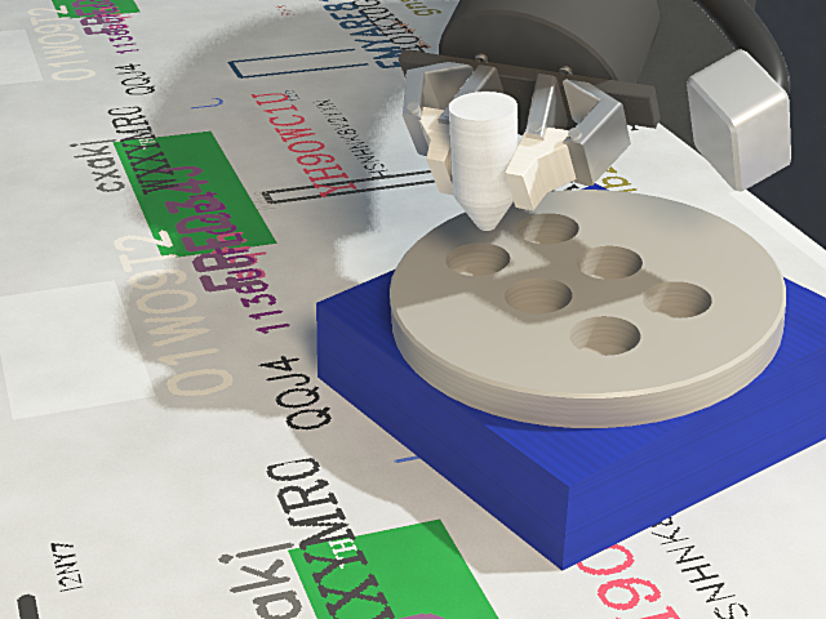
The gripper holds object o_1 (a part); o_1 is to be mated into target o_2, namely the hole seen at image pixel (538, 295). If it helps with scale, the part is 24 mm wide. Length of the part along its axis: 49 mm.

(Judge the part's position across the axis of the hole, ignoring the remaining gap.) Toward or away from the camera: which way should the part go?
Toward the camera

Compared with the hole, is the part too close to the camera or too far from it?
Too far

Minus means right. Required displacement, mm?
-18.4 mm
